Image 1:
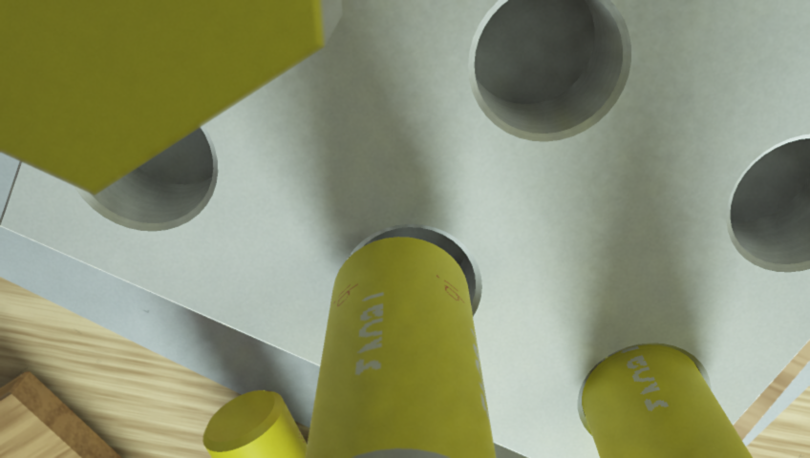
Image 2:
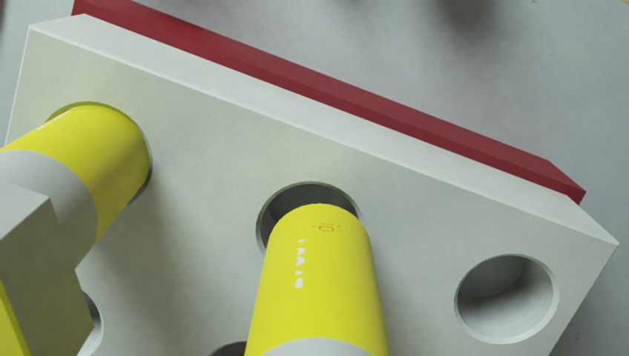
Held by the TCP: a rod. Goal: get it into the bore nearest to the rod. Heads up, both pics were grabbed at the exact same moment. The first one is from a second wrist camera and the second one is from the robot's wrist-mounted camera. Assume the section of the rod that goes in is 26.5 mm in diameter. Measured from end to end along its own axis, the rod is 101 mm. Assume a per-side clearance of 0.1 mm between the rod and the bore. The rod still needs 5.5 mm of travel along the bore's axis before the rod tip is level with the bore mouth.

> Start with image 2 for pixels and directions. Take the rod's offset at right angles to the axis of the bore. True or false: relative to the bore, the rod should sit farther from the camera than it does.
False
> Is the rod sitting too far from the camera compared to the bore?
Yes
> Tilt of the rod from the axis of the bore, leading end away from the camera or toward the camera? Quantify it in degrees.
Away, 1 degree
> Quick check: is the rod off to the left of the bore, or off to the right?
It's off to the right.
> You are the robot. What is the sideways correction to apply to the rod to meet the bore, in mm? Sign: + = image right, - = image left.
-2 mm
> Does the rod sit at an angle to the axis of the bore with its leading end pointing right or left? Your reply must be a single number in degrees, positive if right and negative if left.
1
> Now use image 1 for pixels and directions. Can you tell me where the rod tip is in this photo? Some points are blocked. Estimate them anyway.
(400, 292)
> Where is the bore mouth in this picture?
(411, 289)
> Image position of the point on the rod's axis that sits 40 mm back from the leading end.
(400, 430)
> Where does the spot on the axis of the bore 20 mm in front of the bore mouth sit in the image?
(411, 342)
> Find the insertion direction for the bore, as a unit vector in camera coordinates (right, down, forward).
[0.00, -0.41, 0.91]
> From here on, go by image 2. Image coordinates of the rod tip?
(319, 248)
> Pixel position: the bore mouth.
(310, 232)
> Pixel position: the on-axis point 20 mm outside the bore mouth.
(309, 269)
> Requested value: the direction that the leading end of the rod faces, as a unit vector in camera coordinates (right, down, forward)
[0.01, -0.32, 0.95]
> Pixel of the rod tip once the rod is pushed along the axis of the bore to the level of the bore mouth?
(319, 239)
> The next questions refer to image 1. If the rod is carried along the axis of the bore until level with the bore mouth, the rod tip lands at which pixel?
(400, 279)
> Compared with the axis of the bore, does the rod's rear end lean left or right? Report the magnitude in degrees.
0 degrees
